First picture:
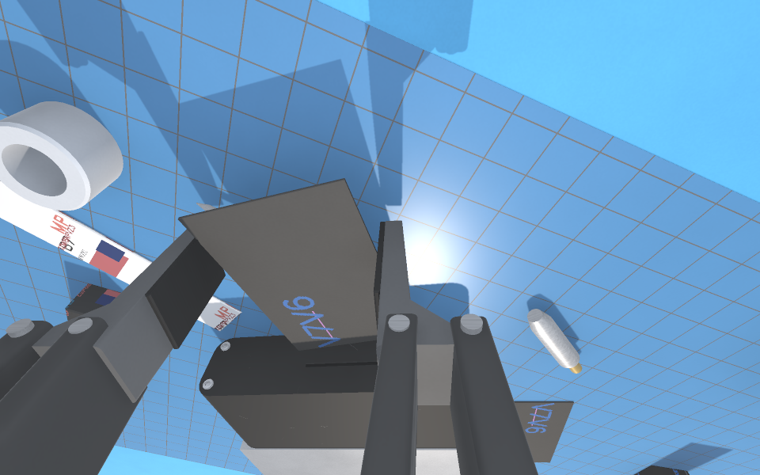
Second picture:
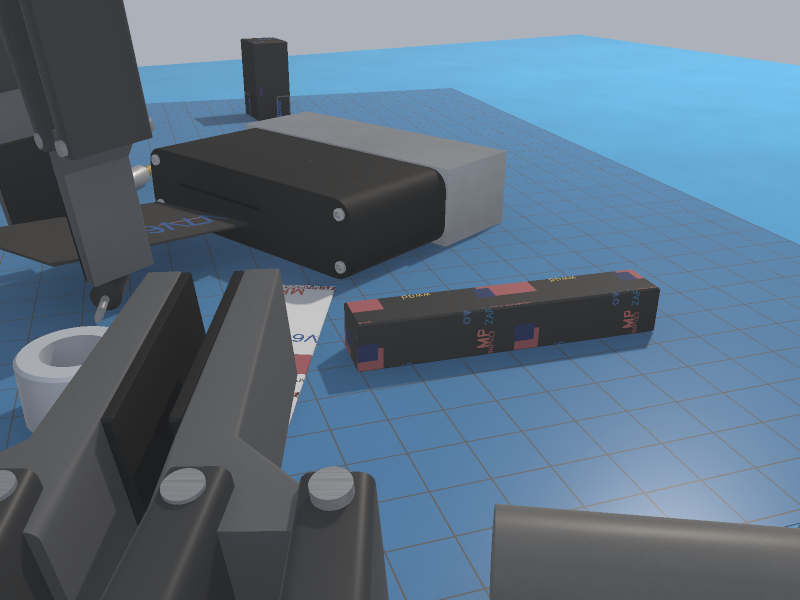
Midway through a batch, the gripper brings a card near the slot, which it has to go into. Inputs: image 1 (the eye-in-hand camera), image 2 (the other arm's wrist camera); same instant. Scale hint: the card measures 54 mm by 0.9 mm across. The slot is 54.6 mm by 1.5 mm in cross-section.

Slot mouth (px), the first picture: [362, 363]
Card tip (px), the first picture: [354, 342]
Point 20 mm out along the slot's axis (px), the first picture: [353, 336]
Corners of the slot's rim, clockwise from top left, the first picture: [307, 363], [420, 359], [420, 362], [306, 366]
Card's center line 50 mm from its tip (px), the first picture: [308, 274]
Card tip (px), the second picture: [201, 212]
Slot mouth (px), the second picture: [217, 196]
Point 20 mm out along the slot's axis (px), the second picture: [177, 207]
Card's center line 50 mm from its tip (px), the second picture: [97, 231]
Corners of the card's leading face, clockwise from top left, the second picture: [160, 201], [246, 222], [246, 224], [160, 204]
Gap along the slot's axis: 0.0100 m
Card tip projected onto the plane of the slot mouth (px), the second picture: [221, 207]
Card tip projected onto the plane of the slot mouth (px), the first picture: [358, 355]

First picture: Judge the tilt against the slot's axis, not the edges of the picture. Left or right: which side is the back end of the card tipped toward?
Left

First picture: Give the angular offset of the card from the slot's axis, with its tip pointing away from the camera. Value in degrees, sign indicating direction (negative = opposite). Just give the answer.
4

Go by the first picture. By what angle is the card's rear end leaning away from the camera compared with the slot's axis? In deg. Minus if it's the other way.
-4

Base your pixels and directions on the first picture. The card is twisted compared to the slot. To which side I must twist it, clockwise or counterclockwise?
Clockwise

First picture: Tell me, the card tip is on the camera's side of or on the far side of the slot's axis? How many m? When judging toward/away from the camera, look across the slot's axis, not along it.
Far side, 0.0048 m

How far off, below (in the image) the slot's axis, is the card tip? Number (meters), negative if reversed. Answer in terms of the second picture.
0.0048

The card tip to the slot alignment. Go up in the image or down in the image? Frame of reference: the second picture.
Up

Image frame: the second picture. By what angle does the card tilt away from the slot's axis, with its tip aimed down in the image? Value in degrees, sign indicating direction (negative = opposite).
4

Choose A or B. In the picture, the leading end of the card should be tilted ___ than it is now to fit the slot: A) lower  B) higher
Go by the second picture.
B

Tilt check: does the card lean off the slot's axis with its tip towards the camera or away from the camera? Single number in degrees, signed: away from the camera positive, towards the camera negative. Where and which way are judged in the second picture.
8

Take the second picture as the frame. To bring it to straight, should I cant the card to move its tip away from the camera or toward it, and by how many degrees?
Tip toward the camera, 8°
